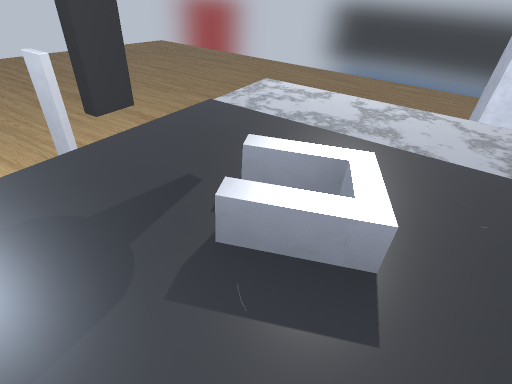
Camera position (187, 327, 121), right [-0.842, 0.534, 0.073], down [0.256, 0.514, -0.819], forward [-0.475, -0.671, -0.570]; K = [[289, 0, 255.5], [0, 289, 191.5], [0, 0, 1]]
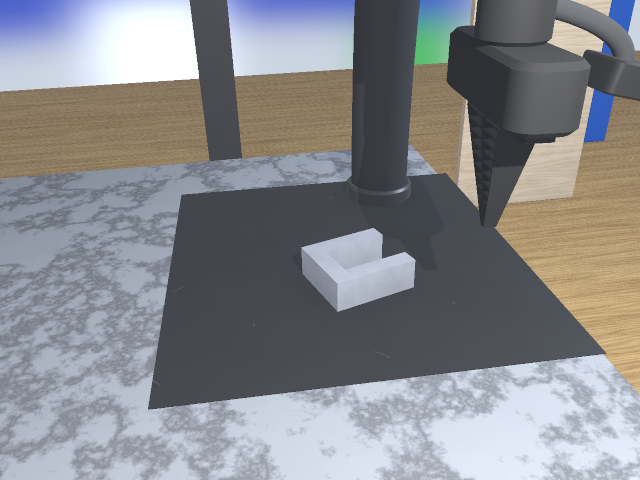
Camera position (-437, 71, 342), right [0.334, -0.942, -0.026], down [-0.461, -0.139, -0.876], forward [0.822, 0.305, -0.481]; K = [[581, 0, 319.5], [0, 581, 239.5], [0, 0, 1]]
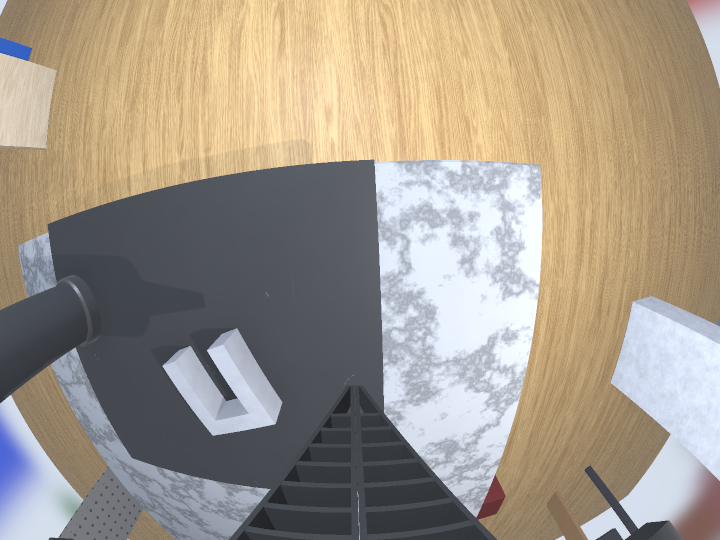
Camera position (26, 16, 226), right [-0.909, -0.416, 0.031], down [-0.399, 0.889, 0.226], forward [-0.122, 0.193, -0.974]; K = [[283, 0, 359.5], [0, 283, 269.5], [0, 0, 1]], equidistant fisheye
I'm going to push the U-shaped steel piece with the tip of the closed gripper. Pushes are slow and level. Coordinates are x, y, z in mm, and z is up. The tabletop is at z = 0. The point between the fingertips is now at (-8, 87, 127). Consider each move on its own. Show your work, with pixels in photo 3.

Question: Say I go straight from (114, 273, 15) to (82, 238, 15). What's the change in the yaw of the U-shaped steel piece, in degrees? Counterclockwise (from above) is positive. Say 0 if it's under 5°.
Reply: Center of mass: (226, 392)
Path: (183, 402) to (212, 395)
The line of the push goes through the center of mass.
That leaves almost no lever to turn it.
Answer: 0

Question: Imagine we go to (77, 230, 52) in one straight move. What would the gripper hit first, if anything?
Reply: Path of the gripper's tip: (354, 394) to (203, 414)
Height above the table: 127 mm to 52 mm
Nothing is in the way.
Answer: Nothing
